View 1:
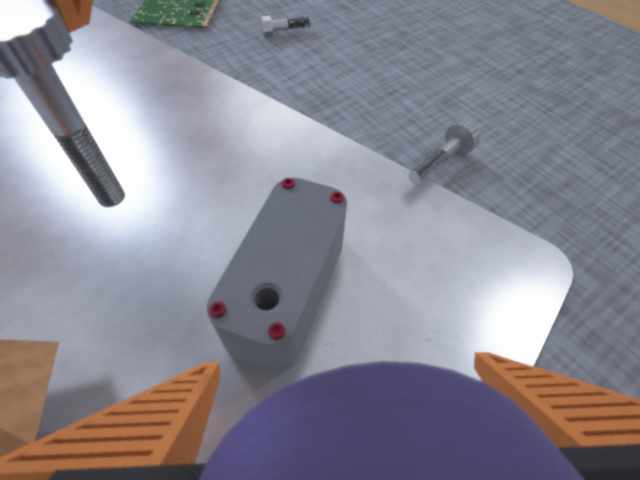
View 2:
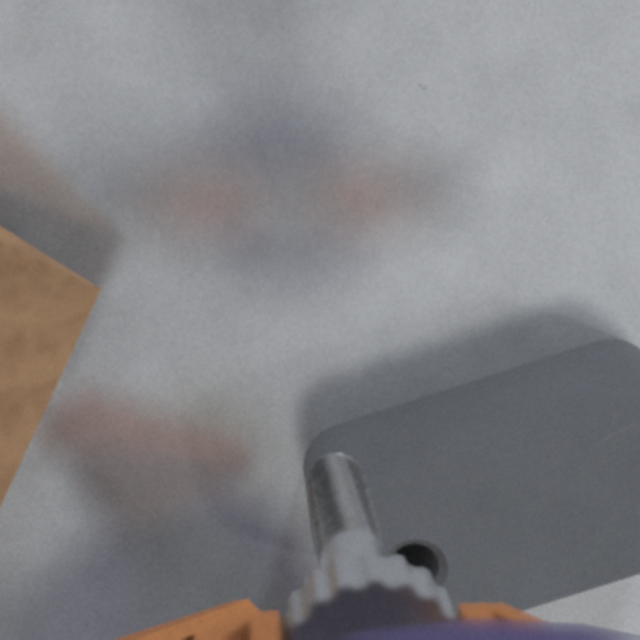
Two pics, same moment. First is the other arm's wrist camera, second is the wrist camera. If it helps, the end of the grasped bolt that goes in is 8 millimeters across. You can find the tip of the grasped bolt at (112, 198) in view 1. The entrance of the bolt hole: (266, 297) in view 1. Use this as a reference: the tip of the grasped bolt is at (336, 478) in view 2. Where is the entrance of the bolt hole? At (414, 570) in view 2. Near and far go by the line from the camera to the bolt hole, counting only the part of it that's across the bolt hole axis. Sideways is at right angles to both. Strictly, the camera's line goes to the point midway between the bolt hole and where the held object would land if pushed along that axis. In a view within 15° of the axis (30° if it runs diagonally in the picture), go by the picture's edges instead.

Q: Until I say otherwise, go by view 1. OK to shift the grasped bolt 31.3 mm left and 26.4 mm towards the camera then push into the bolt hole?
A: Not yet. That move goes the wrong way. Move the grasped bolt 31.3 mm right and 26.4 mm towards the camera. Then guide it straight in.
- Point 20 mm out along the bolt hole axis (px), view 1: (260, 269)
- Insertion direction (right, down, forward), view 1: [-0.01, 0.57, 0.82]
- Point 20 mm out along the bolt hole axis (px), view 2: (431, 625)
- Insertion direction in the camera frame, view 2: [-0.03, -0.20, 0.98]
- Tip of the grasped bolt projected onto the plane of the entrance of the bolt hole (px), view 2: (317, 381)
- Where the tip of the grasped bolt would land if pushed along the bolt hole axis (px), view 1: (161, 276)
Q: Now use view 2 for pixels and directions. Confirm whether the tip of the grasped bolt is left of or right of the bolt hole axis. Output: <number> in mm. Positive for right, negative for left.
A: -8.5
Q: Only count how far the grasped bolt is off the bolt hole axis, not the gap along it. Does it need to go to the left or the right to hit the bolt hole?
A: right
